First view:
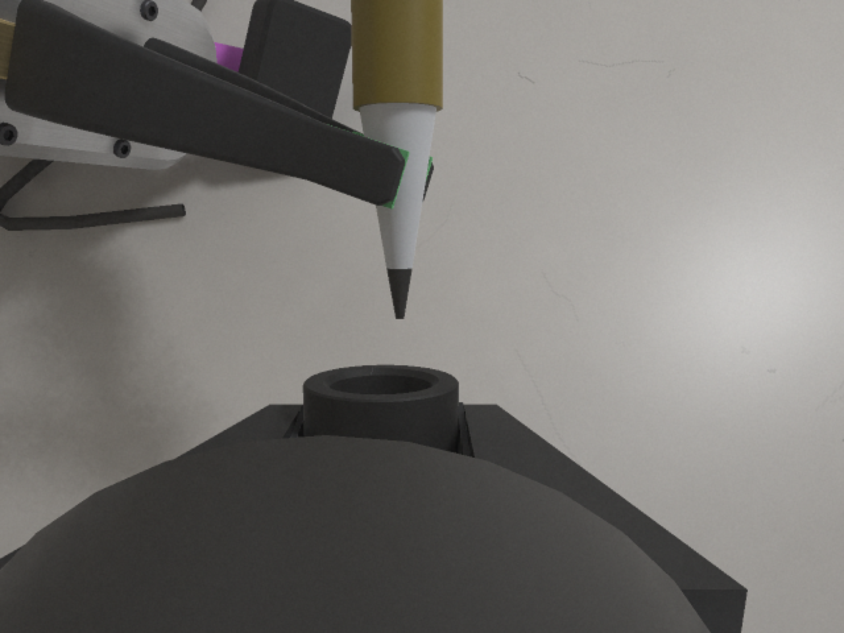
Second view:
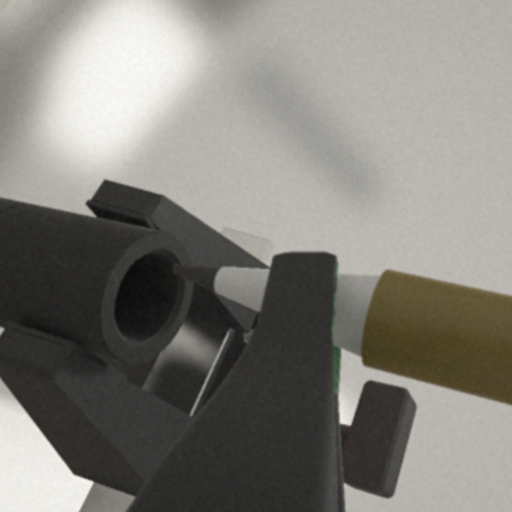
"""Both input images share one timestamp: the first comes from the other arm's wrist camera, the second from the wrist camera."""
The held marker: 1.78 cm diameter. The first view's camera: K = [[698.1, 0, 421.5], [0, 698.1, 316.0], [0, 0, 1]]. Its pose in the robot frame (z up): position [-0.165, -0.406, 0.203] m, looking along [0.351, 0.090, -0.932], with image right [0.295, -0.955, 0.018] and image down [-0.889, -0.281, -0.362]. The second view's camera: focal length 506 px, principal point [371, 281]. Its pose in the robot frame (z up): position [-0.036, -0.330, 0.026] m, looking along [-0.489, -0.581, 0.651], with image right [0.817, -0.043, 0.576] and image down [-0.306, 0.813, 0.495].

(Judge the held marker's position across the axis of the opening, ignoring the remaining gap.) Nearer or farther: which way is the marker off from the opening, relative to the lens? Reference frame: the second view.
Nearer
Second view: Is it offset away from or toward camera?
Toward
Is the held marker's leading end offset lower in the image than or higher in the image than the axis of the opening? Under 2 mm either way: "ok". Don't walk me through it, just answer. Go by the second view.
Higher
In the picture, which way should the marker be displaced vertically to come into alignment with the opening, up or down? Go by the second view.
Down
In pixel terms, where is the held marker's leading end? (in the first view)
[399, 318]
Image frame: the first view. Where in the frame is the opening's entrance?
[381, 380]
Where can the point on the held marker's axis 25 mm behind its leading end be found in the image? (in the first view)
[398, 196]
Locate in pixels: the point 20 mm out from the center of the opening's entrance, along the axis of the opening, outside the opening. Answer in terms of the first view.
[380, 276]
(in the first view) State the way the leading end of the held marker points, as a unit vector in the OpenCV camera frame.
[0.00, 0.99, 0.15]
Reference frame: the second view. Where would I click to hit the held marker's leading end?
[175, 269]
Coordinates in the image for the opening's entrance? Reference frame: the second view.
[152, 298]
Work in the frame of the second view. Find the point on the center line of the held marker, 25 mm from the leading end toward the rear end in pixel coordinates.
[290, 296]
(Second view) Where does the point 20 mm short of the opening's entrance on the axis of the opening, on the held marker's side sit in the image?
[232, 318]
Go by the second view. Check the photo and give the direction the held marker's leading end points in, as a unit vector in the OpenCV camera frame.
[-0.95, -0.21, 0.24]
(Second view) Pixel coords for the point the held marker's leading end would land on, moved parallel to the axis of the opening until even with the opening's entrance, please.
[131, 259]
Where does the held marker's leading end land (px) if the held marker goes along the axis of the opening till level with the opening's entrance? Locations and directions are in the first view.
[400, 367]
